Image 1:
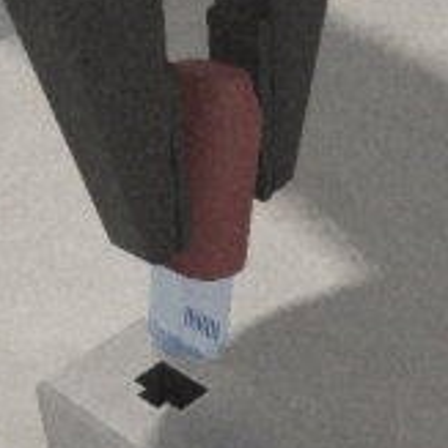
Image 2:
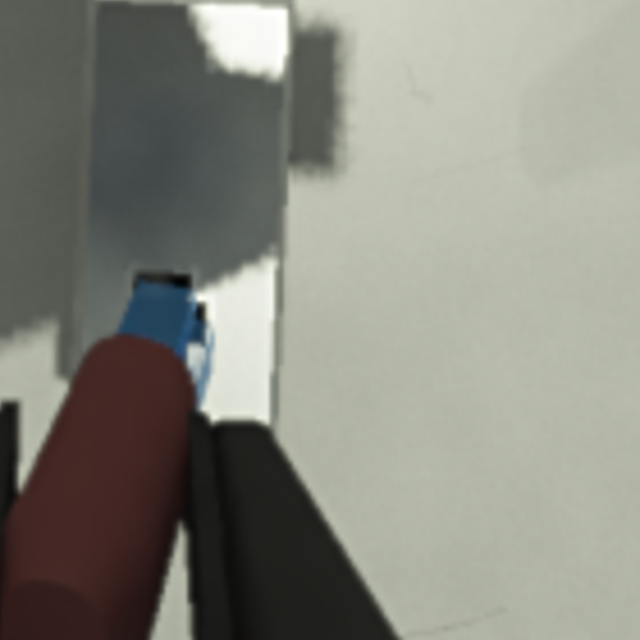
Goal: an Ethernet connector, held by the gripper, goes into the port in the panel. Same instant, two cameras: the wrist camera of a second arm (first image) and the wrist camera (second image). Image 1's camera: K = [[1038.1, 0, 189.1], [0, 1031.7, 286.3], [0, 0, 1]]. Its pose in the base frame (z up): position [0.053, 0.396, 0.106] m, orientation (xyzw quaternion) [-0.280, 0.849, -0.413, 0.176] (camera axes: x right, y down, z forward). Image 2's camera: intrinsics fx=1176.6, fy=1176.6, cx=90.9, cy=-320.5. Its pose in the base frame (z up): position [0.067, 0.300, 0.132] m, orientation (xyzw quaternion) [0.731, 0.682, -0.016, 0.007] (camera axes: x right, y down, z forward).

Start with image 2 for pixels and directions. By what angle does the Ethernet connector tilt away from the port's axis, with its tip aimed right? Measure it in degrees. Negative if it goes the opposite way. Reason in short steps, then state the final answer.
Tip at x=165, y=335
30 mm back along its center line: x=100, y=518
If it were straight, that would be at x=176, y=522
The difference has a component of 75.6 px left
At about 11.37 px/mm, that's 75.6 / 11.37 = 6.6 mm
Its back end leans asin(6.6 / 30) = 13° that way, so its tip points right
Answer: +13
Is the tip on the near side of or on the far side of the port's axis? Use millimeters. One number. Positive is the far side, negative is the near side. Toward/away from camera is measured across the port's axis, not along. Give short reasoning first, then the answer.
Image 2: tip at x=165, y=335, port at x=160, y=321
Image 1: tip at x=186, y=341, port at x=170, y=385
Let g be the gap along the axis, d the offset away from image 2's camera, and s the offset to the right in image 2
s ≈ 0.5 mm
In image 2 it looks 1.5 mm out along the axis: 0.47 g + 0.88 d = 1.5
In image 1 it looks 6.8 mm out along the axis: 0.74 g + 0.47 d - 0.48 s = 6.8
Solving: g = 12.8 mm, d = -5.1 mm
Answer: -5.1
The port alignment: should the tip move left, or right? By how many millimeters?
Left, 0.5 mm
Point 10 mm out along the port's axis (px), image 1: x=166, y=341
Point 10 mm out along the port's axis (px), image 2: x=162, y=367
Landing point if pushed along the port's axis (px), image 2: x=162, y=279
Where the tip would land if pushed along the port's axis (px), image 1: x=191, y=398
